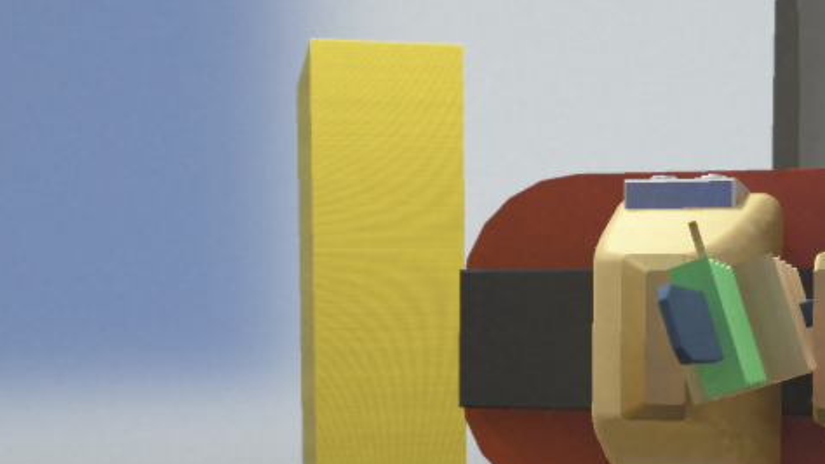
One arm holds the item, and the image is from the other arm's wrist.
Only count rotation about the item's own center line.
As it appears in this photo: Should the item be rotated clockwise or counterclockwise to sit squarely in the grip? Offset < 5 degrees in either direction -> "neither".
Clockwise
